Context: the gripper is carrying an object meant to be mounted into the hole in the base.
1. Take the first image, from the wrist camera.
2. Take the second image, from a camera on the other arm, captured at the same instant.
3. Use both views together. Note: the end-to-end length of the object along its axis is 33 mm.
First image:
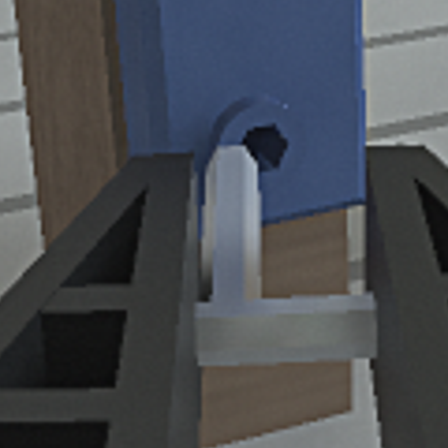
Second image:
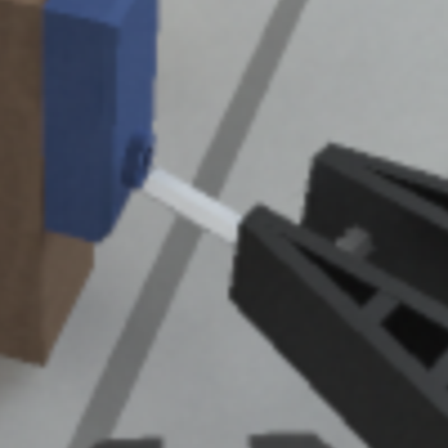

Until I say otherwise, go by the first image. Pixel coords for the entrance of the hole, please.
(262, 149)

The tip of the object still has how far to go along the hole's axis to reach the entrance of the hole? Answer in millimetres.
2.0 mm

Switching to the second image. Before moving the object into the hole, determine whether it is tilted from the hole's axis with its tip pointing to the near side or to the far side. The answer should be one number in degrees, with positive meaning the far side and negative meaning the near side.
+15

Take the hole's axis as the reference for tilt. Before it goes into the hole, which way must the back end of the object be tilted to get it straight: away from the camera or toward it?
The back end must be tilted 15° away from the camera.

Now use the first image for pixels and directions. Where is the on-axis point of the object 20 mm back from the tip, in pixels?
(230, 265)

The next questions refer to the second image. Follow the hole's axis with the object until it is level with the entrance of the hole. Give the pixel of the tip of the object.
(138, 177)

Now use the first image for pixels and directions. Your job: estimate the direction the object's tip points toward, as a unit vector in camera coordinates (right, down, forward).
[-0.01, -0.37, 0.93]

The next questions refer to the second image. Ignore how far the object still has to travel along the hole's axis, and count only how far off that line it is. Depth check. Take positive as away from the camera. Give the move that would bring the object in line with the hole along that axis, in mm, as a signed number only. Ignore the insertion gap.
+2.7

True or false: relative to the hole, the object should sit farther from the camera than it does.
True

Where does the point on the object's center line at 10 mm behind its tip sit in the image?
(203, 211)

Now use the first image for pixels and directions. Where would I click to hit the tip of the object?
(232, 165)

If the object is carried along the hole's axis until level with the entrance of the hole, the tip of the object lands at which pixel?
(225, 158)

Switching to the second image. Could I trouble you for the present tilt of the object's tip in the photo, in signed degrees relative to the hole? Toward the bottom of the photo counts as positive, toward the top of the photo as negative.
-15°

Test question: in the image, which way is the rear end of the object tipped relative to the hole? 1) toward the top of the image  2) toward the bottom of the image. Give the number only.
2

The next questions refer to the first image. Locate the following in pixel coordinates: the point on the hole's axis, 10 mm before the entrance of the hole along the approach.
(303, 186)

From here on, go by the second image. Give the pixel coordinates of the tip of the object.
(150, 180)

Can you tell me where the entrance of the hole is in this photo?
(146, 160)

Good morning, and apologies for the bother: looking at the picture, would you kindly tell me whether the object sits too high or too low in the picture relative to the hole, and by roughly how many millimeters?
Too low, by 2.8 mm

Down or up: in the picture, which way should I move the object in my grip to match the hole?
up

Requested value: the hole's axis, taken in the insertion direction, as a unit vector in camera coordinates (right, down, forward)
[-0.95, -0.26, 0.15]

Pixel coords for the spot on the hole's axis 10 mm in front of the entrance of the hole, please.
(209, 176)

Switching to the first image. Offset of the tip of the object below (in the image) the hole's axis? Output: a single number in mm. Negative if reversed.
+0.4
